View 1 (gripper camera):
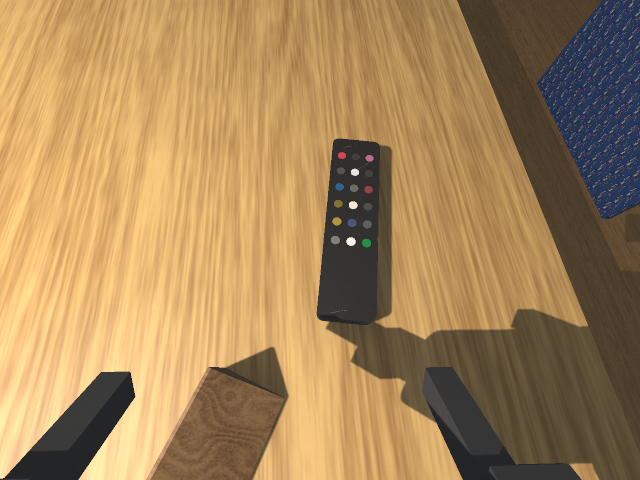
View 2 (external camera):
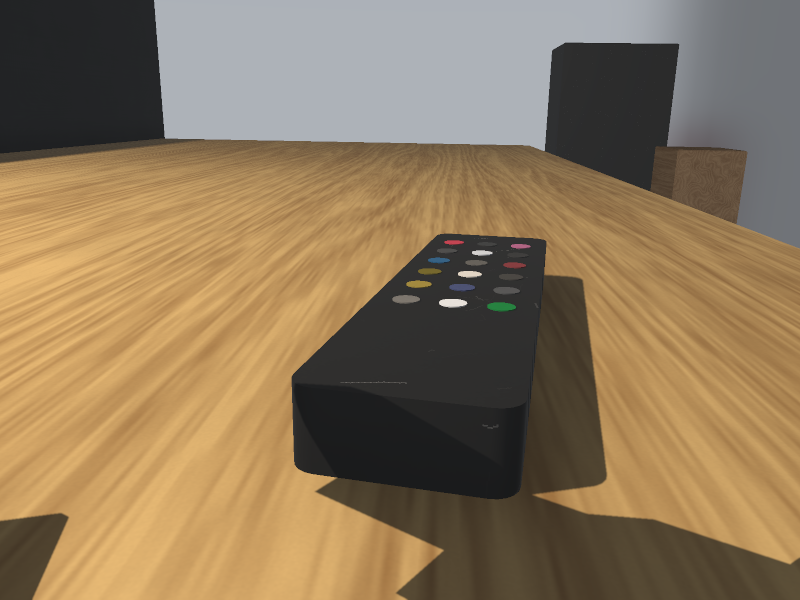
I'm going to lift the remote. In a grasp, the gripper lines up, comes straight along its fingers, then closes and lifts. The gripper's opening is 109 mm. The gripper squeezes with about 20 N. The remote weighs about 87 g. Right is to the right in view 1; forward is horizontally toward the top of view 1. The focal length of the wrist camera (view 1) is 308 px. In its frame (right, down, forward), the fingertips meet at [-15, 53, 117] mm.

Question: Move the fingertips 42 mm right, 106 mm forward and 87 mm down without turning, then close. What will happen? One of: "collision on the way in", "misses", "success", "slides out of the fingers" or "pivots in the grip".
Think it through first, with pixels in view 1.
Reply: Open fingertips: [280, 226] and [419, 227]
Their height above the table: 17 mm
Way in: clear.
The fingers overlap it by 4 mm from their tips.
Width at the pads: 41 mm
Once gripped, the pads press on it about 10° from head-on.
Weight: about 87 g
Center of mass: [350, 223]
The pads can hold that.
Answer: success
